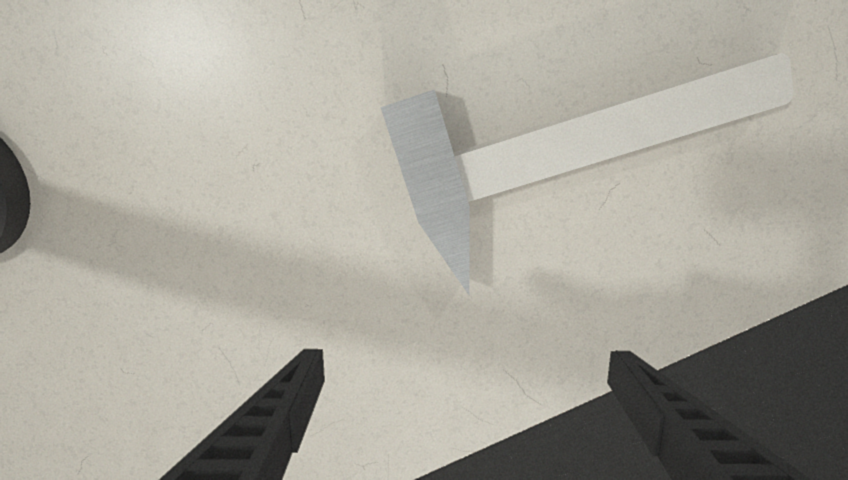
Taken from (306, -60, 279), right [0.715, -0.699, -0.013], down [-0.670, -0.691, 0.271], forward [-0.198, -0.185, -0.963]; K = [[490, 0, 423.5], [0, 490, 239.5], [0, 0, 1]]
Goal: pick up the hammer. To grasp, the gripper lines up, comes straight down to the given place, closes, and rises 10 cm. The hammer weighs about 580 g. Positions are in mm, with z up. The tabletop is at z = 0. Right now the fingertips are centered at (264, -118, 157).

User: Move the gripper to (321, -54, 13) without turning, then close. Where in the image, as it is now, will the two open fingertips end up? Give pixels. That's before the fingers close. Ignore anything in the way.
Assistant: (366, 71) and (520, 71)

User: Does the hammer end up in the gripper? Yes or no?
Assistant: No
